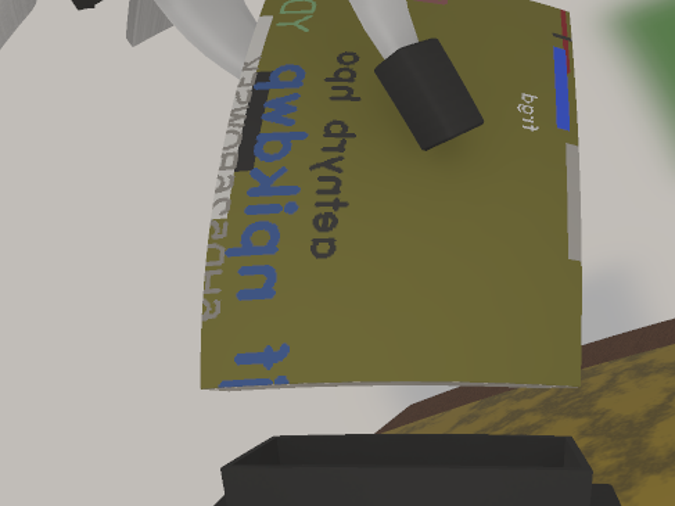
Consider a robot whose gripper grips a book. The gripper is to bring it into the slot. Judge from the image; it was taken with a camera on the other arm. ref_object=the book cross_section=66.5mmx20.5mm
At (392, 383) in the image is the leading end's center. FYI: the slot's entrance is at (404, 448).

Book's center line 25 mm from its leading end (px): (396, 254)
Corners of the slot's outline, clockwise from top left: (230, 465), (276, 437), (565, 437), (582, 467)
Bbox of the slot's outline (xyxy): [230, 437, 582, 467]
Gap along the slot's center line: 13.7 mm
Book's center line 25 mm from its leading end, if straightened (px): (391, 249)
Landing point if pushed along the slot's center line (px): (395, 454)

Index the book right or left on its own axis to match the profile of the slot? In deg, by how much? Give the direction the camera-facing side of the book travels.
19 degrees left

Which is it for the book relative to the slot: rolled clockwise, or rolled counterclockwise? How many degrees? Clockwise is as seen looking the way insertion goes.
19 degrees counterclockwise

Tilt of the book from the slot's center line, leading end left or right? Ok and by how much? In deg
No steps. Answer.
2 degrees left

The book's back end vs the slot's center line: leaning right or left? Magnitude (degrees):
2 degrees right

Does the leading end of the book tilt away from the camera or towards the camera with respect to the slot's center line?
Towards

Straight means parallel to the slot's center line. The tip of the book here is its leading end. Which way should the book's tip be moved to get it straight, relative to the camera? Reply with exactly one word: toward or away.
away

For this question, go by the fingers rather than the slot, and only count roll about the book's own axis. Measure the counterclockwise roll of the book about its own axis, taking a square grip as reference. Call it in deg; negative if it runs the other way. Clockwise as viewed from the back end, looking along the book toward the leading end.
-23

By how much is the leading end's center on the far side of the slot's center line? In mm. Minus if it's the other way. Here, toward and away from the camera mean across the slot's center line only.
-4.3

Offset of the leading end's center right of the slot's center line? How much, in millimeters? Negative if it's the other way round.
-1.7

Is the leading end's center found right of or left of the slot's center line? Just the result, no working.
Left
